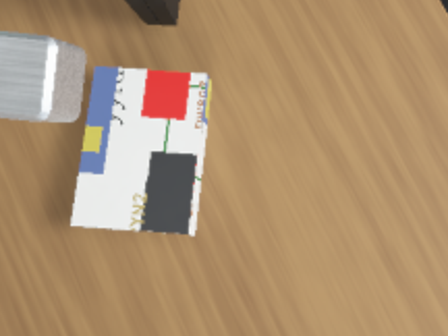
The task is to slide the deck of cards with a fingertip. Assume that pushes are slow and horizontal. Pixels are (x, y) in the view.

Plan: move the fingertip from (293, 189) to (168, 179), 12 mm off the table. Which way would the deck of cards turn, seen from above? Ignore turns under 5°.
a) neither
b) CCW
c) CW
c
